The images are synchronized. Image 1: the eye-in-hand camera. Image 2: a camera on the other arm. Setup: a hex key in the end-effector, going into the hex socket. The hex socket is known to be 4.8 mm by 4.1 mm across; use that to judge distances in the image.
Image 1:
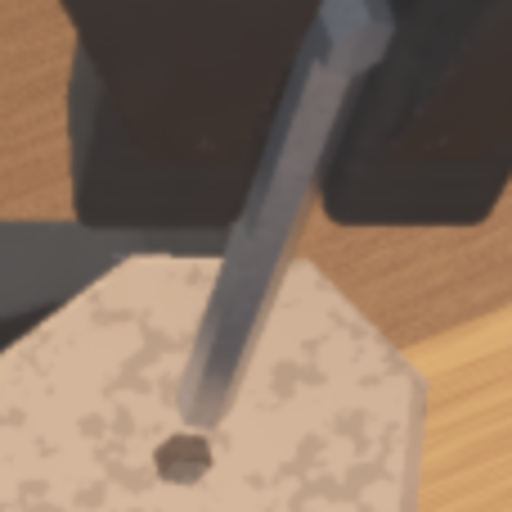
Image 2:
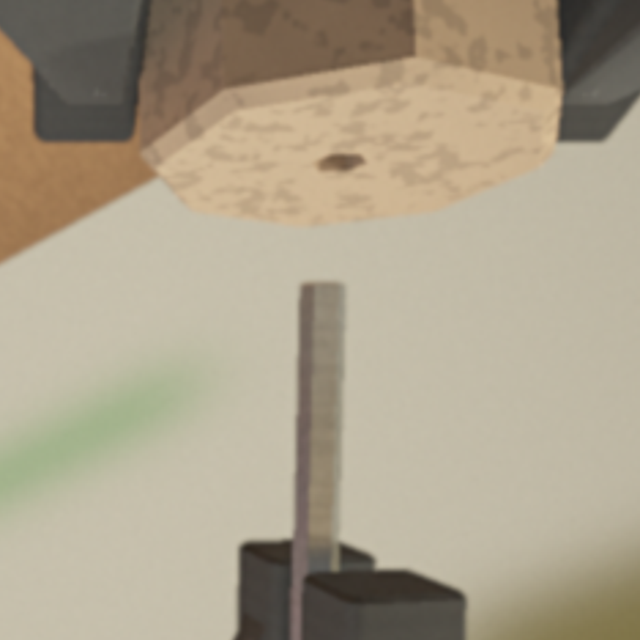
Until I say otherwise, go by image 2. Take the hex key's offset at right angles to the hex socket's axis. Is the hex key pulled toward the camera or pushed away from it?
pushed
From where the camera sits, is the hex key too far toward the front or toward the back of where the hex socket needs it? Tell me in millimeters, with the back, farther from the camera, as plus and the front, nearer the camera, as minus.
+0.8 mm
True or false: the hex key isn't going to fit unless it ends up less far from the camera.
True
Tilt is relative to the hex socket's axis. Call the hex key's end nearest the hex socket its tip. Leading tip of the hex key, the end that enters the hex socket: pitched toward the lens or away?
Toward the lens
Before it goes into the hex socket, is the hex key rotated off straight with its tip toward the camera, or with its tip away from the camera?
It's rotated with its tip toward the camera.
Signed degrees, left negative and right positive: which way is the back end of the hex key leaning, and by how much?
-3°
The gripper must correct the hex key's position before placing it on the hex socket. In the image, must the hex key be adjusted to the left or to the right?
To the right
